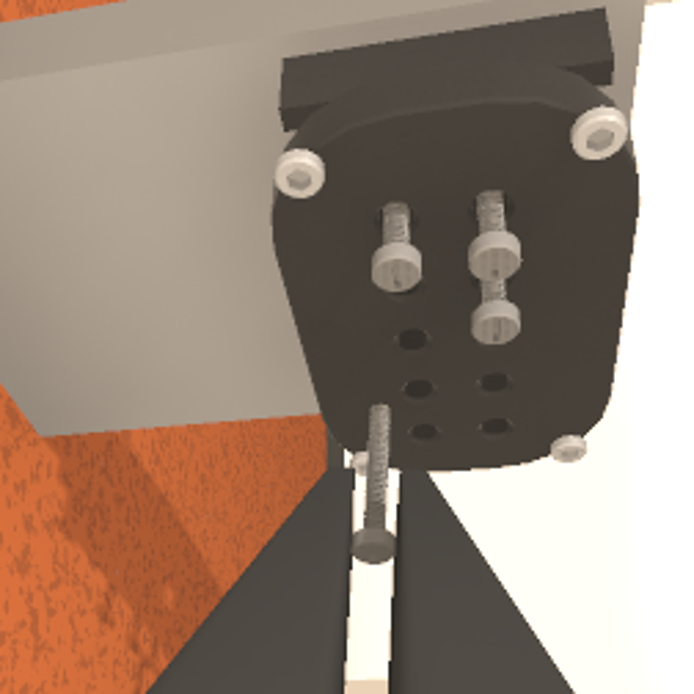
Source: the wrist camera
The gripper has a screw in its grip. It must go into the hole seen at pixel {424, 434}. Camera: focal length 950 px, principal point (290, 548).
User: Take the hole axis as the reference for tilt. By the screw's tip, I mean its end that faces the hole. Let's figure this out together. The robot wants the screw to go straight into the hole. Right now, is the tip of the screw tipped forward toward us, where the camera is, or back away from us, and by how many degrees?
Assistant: Back away from us, 4 degrees.
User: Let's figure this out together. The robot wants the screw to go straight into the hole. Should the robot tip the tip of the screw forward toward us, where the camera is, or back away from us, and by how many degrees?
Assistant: Forward toward us, 4 degrees.
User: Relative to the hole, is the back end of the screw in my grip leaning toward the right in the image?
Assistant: No
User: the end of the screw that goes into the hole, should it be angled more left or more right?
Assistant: left
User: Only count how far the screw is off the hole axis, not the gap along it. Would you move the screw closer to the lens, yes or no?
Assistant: No
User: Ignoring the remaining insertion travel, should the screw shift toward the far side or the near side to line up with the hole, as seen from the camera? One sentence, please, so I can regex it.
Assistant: It should shift toward the far side.
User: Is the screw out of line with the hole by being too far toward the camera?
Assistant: Yes
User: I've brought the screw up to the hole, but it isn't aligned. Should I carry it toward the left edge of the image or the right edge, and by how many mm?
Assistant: The right edge, 6 mm
